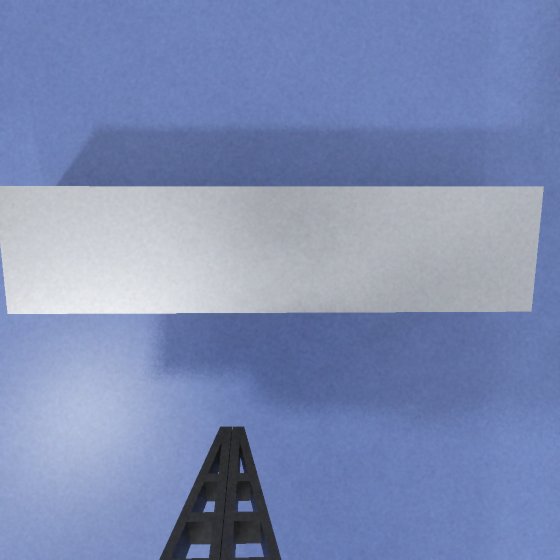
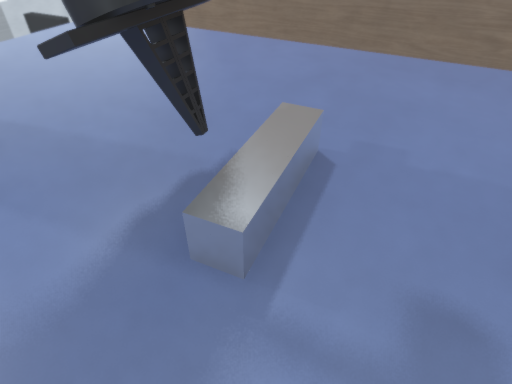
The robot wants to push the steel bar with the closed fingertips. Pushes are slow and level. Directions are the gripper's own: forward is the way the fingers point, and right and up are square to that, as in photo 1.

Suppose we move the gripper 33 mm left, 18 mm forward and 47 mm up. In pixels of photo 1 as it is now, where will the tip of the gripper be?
[88, 238]

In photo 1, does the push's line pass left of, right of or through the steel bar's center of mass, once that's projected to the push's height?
Left of it

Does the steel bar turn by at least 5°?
Yes.

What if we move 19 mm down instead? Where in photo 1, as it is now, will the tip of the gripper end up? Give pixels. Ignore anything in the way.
[235, 482]
